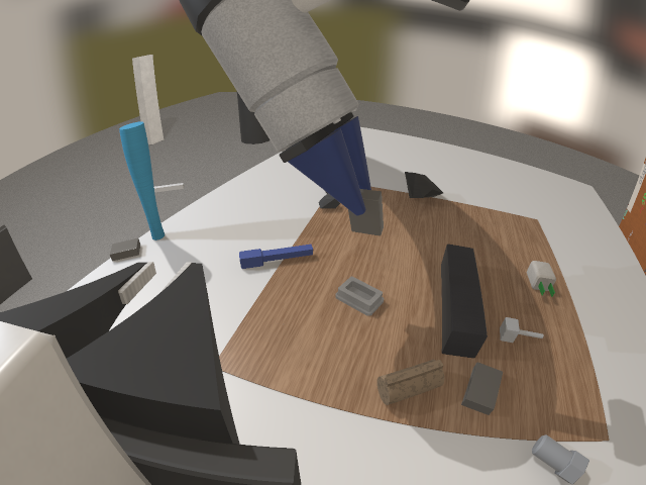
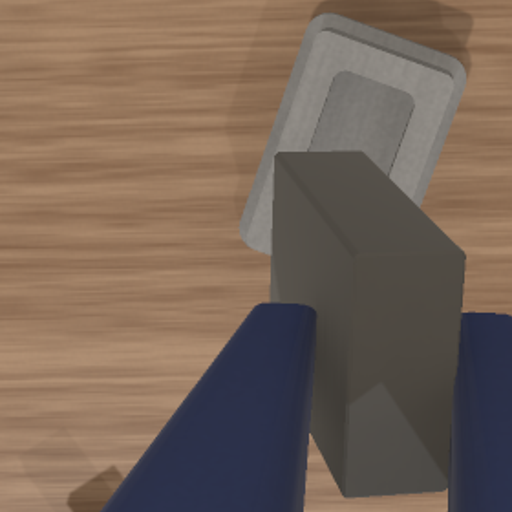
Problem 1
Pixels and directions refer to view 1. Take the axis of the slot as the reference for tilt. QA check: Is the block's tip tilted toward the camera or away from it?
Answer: The tip is tilted 15° away from the camera.

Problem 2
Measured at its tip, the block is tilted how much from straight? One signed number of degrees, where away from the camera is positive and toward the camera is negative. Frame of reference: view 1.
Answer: +15°

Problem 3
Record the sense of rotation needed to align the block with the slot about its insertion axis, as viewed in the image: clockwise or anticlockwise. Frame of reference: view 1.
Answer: clockwise

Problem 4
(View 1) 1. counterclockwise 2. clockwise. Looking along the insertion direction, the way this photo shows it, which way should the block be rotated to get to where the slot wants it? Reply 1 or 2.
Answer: 2

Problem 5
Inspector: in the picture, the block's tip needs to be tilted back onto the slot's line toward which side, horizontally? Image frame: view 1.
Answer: Left

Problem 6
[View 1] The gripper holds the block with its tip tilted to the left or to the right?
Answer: The tip is tilted to the right.

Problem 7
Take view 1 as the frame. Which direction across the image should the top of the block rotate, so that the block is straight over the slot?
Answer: Right
